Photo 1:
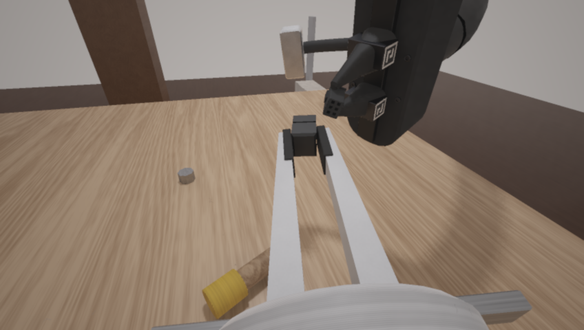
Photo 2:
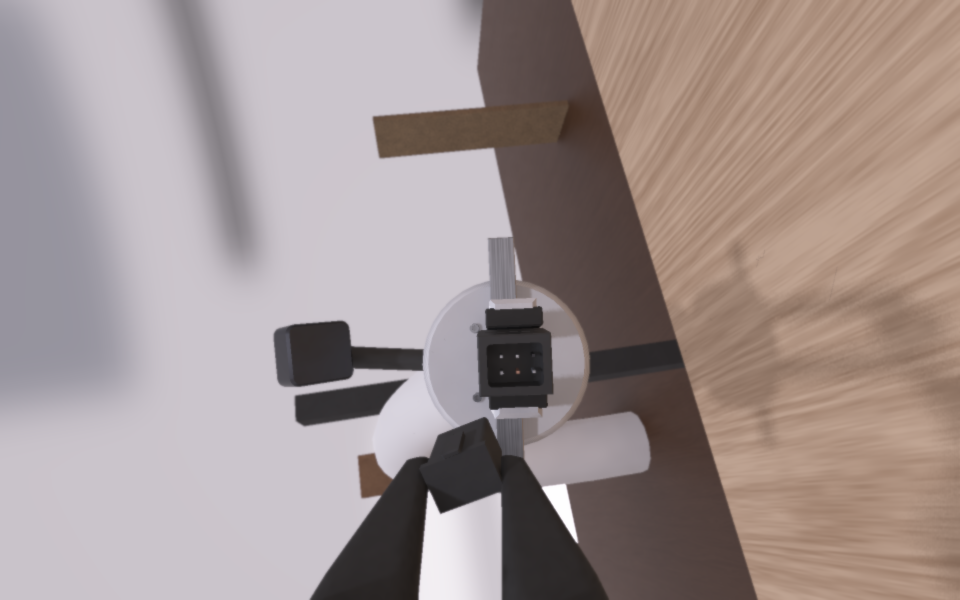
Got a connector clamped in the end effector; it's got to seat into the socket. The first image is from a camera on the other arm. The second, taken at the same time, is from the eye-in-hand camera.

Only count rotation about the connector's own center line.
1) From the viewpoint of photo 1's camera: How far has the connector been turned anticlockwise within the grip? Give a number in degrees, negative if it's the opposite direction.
-20
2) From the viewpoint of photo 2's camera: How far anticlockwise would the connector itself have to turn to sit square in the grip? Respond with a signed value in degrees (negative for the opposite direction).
-20
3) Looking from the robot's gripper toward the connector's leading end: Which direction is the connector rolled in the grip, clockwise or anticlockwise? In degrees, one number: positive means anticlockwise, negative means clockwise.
20
